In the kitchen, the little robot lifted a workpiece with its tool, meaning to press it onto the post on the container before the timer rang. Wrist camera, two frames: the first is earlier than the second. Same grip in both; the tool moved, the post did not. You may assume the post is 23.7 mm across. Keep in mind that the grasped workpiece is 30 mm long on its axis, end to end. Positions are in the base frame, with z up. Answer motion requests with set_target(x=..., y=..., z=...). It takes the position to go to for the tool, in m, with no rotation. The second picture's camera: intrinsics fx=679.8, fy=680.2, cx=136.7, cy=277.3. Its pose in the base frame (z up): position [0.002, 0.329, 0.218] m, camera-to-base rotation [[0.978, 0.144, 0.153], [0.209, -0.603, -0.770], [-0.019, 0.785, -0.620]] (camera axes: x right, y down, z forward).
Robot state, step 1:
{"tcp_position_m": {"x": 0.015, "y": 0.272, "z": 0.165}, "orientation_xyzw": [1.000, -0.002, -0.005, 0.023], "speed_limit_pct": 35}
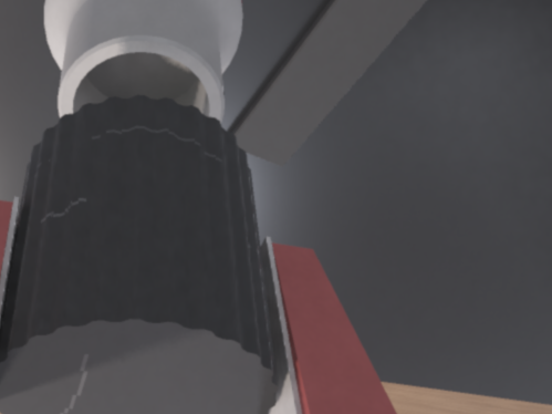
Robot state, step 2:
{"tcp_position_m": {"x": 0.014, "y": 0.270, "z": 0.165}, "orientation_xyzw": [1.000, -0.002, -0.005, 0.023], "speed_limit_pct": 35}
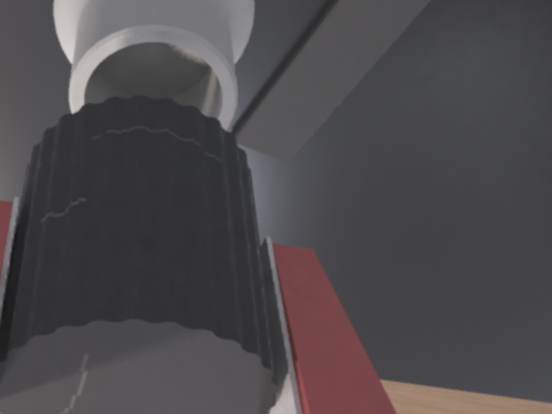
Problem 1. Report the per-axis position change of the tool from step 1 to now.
{"x": -0.001, "y": -0.002, "z": 0.000}
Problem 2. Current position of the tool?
{"x": 0.014, "y": 0.270, "z": 0.165}
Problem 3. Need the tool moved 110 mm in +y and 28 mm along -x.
set_target(x=-0.014, y=0.380, z=0.165)
